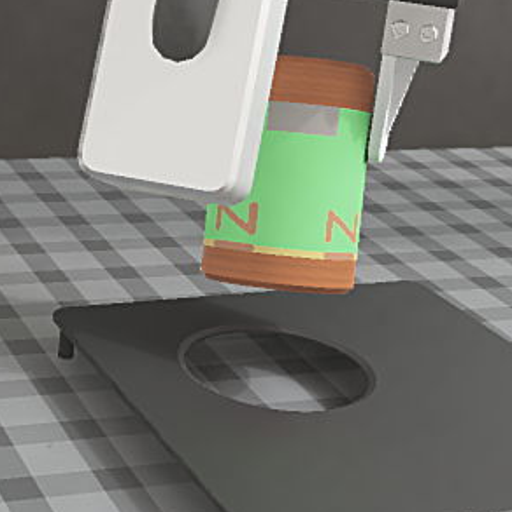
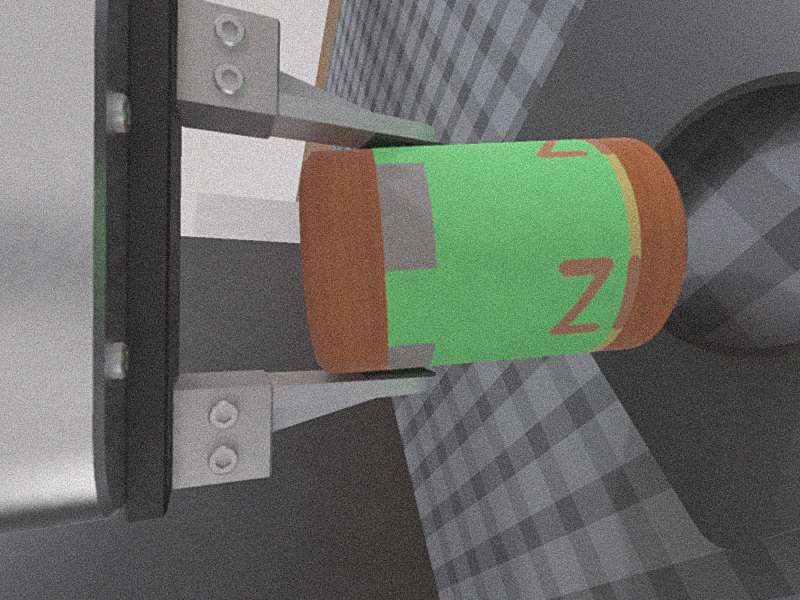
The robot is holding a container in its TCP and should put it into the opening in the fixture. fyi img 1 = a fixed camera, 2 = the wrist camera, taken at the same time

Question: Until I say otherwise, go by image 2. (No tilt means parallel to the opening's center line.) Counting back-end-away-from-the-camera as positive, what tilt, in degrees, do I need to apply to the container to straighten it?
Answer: -16 degrees

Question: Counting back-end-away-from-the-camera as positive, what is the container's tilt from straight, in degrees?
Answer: 16 degrees

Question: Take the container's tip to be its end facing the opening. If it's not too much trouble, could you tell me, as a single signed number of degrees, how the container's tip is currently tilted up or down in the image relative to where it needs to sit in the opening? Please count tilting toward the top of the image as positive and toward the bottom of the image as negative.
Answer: +9°

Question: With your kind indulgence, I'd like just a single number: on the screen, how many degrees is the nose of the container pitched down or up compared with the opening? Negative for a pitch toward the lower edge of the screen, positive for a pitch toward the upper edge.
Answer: +9°

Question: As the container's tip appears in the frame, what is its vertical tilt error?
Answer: Tip tilted up

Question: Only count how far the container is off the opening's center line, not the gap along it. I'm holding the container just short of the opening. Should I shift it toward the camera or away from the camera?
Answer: I should shift it toward the camera.

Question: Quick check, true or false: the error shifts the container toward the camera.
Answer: False

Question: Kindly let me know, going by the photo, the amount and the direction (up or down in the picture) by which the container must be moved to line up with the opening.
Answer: Up, 8 mm

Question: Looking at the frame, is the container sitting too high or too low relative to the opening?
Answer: Too low

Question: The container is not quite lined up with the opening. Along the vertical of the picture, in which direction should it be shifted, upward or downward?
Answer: Upward
